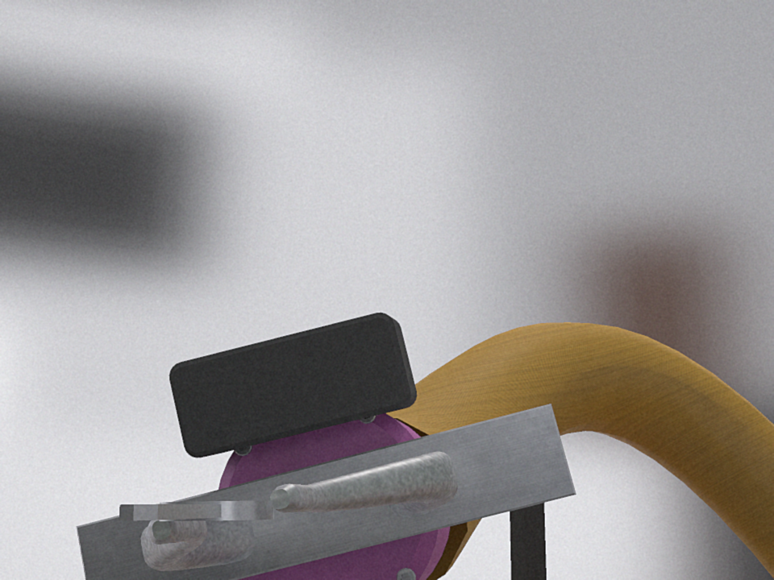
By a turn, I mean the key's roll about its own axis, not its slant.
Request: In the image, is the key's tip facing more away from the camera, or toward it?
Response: toward

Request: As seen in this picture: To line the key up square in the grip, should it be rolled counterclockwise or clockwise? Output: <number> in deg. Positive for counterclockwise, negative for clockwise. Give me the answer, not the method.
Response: 13

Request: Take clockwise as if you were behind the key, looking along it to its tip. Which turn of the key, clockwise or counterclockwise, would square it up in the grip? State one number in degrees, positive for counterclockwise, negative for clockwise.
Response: -13
